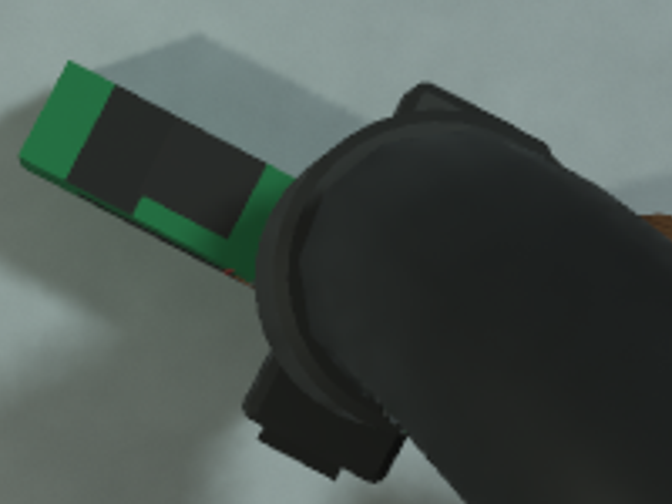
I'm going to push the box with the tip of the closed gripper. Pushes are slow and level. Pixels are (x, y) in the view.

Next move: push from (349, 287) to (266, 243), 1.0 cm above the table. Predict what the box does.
It slides along with almost no turn.
